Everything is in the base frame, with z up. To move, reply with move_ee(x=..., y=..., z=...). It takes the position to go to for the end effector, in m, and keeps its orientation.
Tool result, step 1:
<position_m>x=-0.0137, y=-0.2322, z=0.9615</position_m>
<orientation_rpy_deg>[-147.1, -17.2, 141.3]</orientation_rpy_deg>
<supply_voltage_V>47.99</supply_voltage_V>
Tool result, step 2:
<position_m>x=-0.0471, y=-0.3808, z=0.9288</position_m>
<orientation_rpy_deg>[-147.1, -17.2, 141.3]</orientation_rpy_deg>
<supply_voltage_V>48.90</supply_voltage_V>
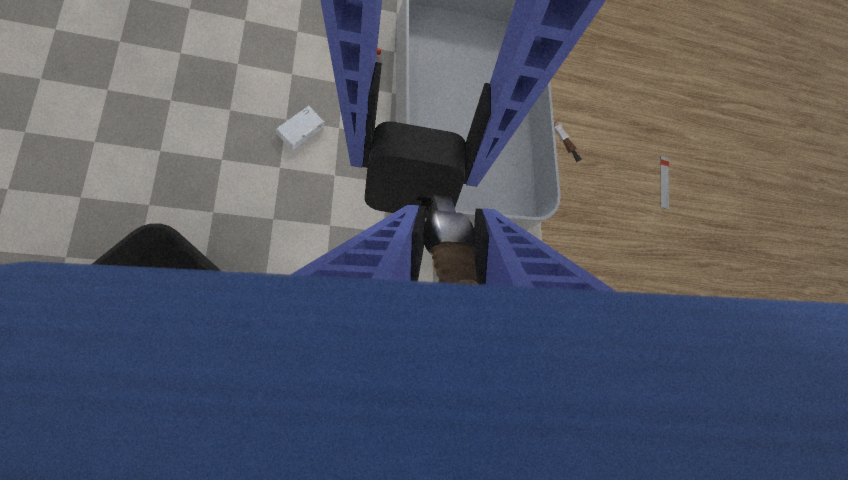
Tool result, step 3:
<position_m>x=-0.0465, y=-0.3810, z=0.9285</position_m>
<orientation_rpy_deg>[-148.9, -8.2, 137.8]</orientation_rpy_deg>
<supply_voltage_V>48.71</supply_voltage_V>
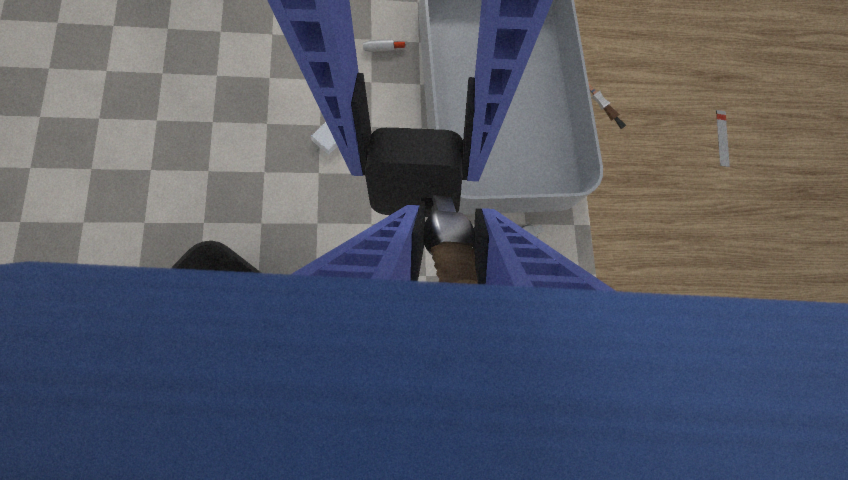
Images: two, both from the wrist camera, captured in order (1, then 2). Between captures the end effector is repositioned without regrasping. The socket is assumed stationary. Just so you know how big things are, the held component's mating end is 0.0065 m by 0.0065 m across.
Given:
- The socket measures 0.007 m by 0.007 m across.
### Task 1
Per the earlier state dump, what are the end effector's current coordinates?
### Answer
x=-0.0465, y=-0.3810, z=0.9285
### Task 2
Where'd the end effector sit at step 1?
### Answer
x=-0.0137, y=-0.2322, z=0.9615
